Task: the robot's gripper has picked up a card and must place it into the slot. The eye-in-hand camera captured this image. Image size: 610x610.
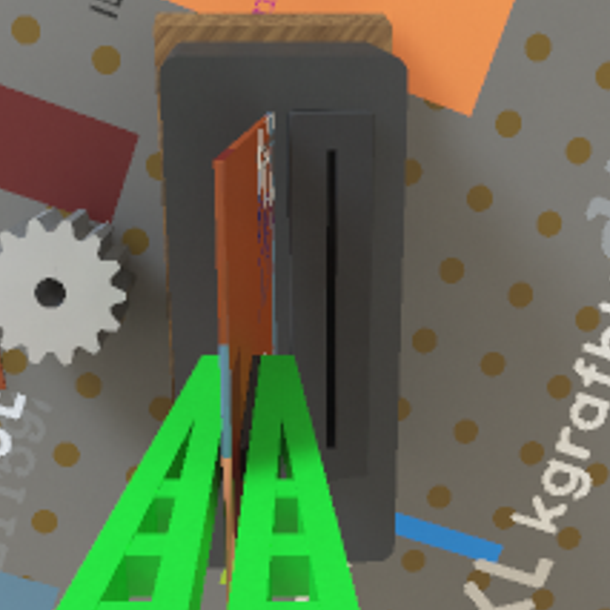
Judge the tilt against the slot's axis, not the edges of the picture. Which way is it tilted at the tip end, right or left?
right
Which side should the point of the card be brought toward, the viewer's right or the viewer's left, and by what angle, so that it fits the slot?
The viewer's left, 4°
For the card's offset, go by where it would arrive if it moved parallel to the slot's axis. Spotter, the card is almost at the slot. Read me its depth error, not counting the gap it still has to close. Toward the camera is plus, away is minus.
+8.9 mm
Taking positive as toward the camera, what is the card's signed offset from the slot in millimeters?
+8.9 mm
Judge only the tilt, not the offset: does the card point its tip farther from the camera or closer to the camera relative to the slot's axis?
farther
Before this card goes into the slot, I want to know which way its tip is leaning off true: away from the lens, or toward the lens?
Away from the lens
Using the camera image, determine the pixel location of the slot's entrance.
(331, 307)
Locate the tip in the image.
(272, 276)
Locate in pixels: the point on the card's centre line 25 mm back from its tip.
(264, 309)
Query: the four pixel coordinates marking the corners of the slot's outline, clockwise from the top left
(327, 155), (336, 155), (334, 444), (326, 445)
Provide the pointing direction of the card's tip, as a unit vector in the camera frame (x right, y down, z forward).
[0.00, -0.28, 0.96]
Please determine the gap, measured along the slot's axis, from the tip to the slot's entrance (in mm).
3.4
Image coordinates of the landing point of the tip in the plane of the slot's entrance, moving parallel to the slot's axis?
(271, 271)
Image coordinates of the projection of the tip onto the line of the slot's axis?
(333, 313)
